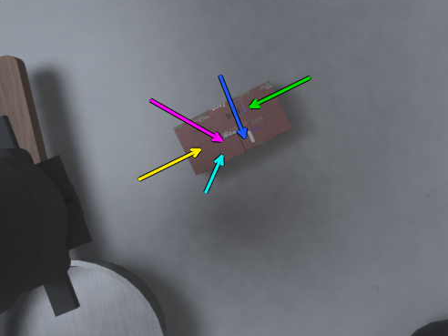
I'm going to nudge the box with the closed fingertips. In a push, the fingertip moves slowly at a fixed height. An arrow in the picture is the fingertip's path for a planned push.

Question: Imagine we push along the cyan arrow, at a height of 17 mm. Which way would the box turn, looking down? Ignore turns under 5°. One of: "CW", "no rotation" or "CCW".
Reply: CW
